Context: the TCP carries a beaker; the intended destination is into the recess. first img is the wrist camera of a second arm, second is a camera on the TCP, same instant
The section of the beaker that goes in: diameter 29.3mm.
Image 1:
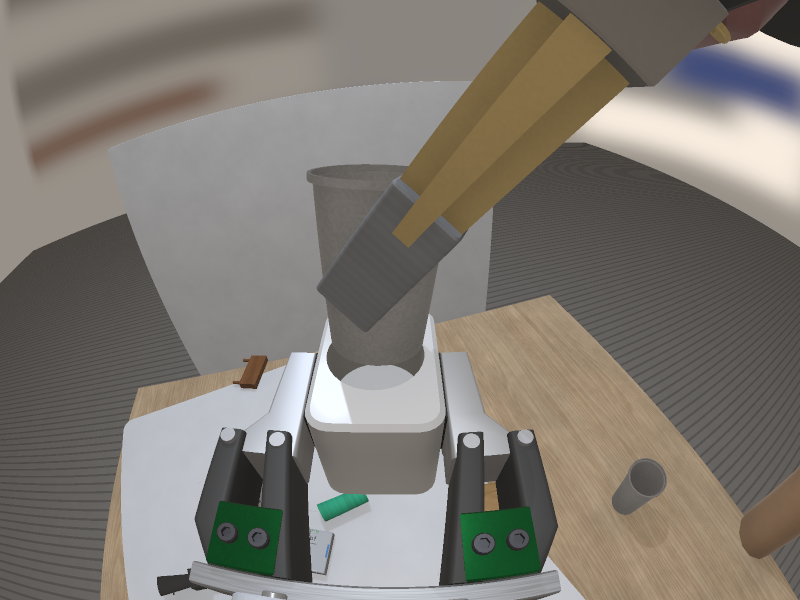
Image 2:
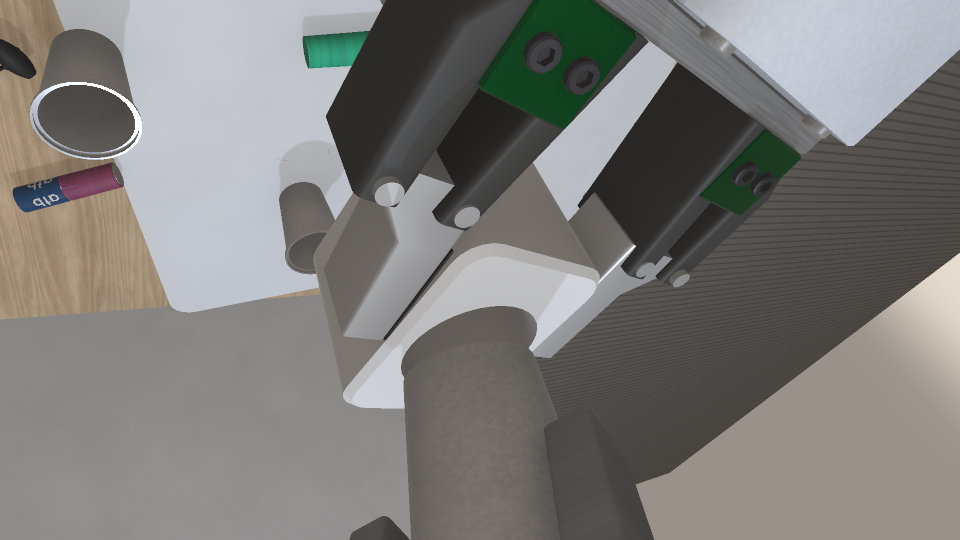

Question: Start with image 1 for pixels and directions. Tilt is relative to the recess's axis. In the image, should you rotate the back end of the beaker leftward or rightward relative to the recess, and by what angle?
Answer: Leftward, 4°
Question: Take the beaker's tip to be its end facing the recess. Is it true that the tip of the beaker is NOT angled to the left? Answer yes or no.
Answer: no
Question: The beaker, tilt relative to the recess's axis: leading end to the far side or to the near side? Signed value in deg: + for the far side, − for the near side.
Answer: -8
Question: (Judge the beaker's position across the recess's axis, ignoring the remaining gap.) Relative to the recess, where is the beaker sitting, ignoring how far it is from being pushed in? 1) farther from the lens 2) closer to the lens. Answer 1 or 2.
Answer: 1
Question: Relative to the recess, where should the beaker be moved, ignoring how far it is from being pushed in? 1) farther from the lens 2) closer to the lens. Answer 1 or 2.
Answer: 2
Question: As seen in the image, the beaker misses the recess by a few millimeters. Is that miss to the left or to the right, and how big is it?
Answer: To the right, 0.9 mm
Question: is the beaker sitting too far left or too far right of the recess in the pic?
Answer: too far right
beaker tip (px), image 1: (377, 338)
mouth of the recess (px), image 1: (375, 353)
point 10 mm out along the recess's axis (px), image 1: (373, 329)
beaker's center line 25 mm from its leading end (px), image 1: (379, 265)
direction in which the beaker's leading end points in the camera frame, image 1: [-0.05, 0.89, 0.45]
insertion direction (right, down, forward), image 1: [0.00, 0.82, 0.57]
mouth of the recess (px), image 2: (470, 350)
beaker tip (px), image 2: (470, 373)
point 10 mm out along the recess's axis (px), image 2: (485, 389)
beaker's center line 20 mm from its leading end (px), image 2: (488, 464)
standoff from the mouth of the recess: 4.8 mm
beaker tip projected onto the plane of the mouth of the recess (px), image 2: (463, 355)
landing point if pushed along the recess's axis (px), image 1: (377, 349)
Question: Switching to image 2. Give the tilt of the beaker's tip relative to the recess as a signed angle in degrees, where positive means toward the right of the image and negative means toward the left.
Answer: +8°
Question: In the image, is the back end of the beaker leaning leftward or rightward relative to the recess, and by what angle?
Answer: Leftward, 8°
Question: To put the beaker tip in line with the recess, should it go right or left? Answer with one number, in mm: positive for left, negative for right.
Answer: -2.0
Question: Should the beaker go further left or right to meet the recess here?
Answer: right
